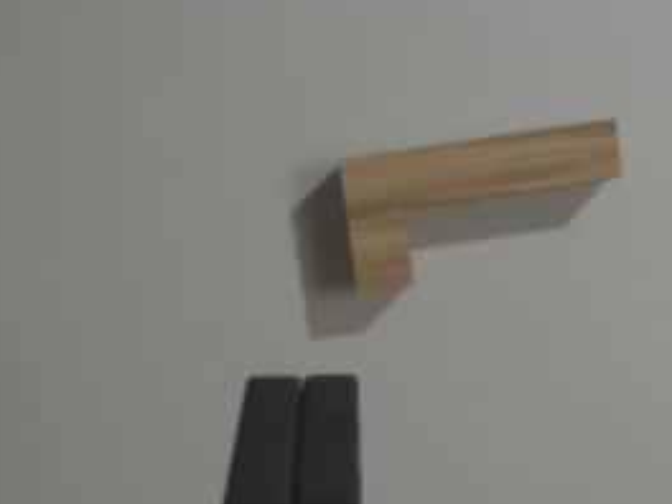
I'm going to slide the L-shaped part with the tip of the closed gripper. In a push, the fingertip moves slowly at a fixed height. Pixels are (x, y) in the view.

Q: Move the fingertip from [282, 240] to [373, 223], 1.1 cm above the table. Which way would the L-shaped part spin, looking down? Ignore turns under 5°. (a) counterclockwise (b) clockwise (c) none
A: c
